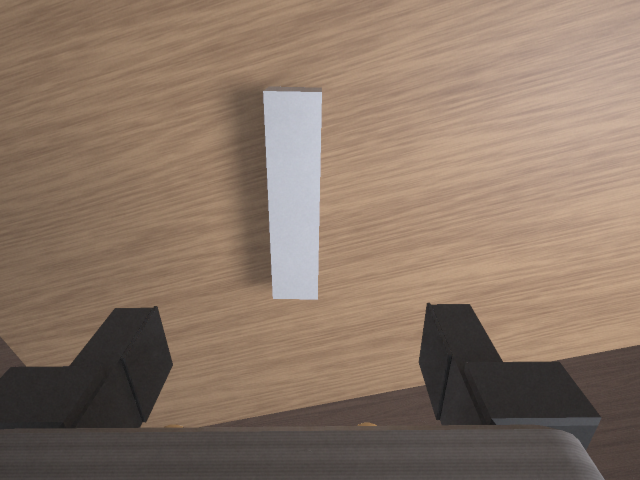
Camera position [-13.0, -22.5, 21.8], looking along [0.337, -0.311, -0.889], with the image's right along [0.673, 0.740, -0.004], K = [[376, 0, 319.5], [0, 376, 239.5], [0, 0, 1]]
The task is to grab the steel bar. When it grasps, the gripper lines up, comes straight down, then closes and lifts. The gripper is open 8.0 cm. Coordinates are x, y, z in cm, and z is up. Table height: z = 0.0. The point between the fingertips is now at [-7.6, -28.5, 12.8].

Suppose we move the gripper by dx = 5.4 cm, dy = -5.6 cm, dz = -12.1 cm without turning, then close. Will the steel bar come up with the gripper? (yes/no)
no
